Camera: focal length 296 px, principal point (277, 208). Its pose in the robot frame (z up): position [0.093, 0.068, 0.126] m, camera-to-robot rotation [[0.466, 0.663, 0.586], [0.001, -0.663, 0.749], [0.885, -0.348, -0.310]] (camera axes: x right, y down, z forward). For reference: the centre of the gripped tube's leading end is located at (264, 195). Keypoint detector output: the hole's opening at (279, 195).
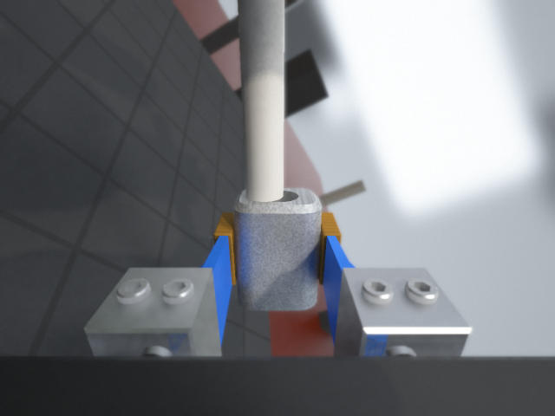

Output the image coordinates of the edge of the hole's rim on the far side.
(279, 190)

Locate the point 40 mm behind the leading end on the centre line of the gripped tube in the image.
(261, 43)

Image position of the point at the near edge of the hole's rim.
(280, 202)

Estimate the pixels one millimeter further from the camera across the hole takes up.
1.0

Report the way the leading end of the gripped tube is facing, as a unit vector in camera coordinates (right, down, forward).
[0.00, 0.93, 0.38]

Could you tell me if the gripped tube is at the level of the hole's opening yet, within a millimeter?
yes

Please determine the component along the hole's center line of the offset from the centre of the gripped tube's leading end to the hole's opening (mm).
0.4 mm

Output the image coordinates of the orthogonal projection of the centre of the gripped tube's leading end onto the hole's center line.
(279, 194)

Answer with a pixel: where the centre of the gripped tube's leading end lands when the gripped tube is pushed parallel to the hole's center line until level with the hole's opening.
(264, 196)

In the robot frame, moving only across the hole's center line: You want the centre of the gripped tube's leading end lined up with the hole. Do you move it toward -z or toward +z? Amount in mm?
+z, 3.9 mm

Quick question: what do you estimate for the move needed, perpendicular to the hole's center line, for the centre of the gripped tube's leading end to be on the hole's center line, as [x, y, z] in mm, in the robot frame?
[2.2, 0.4, 3.9]

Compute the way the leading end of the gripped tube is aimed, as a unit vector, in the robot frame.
[0.84, -0.33, -0.44]

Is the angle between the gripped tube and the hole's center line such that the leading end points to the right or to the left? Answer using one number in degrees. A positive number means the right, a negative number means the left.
0

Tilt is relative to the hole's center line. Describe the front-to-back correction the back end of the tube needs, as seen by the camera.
Leaning away from the camera

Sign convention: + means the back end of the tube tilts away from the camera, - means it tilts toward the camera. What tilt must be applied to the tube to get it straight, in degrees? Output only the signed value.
+2

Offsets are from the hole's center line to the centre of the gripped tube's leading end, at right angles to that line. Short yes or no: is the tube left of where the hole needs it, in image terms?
Yes

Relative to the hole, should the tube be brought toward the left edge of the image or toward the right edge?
It should be brought toward the right edge.

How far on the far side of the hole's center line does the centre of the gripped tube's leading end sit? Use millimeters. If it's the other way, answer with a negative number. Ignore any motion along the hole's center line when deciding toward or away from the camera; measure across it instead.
-0.4

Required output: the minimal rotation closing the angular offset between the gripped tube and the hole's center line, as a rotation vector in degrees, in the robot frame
[-1, 0, -2]
